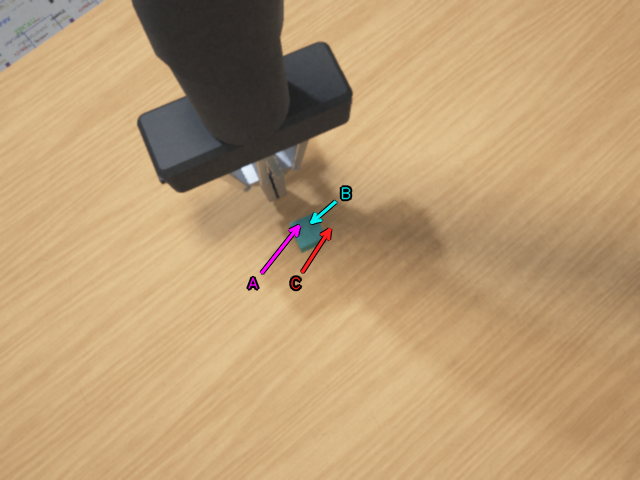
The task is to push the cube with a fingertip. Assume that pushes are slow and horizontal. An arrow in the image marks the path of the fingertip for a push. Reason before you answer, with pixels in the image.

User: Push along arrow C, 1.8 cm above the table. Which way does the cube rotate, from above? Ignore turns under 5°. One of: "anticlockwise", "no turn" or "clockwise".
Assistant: Center of mass: (308, 233)
Path: (302, 271) to (329, 230)
Looking along the push, its line passes 1.5 cm right of the center of mass.
Pushing on the right turns it counterclockwise.
Answer: anticlockwise
